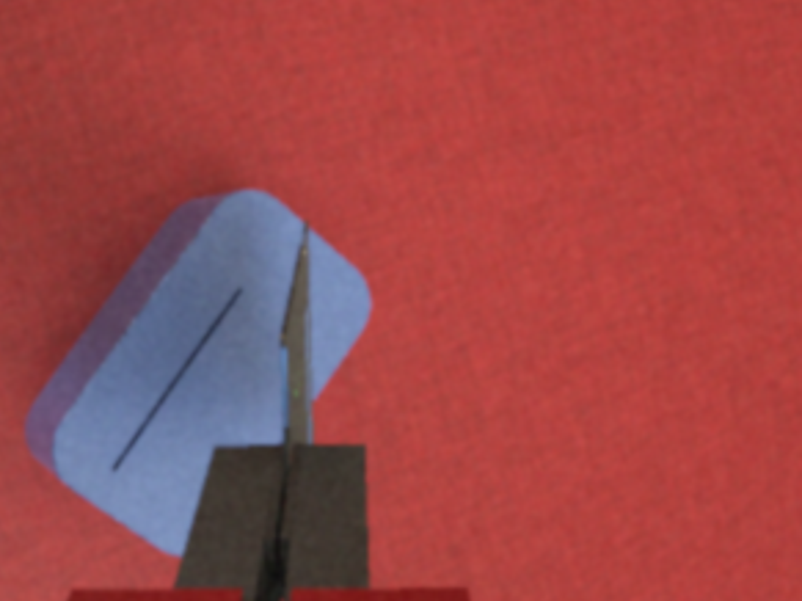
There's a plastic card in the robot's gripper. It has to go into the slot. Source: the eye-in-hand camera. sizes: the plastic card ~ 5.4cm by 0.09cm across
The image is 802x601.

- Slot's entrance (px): (177, 378)
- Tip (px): (309, 339)
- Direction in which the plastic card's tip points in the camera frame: [-0.01, -0.38, 0.92]
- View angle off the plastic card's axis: 17 degrees
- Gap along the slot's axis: 31.3 mm
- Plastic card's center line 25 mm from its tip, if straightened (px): (361, 347)
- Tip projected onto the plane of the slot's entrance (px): (256, 332)

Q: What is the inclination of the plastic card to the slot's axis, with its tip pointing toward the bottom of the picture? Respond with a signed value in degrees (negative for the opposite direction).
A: -19

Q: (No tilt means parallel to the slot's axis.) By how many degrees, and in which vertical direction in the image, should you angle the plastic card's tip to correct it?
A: 19° down

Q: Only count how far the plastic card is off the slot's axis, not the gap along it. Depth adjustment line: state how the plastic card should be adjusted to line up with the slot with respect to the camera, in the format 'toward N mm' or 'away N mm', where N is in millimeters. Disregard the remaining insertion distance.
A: toward 17.9 mm

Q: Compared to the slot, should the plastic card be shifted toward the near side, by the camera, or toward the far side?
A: Toward the near side, 17.9 mm.

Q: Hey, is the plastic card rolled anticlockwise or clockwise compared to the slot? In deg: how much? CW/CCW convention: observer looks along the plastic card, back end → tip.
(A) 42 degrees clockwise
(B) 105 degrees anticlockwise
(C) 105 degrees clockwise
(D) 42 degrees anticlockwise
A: D

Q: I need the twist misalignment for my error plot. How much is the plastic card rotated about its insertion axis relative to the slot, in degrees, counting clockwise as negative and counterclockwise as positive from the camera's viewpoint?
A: 42°

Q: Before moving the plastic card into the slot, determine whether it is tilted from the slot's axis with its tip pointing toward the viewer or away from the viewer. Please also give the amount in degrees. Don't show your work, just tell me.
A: 24 degrees away
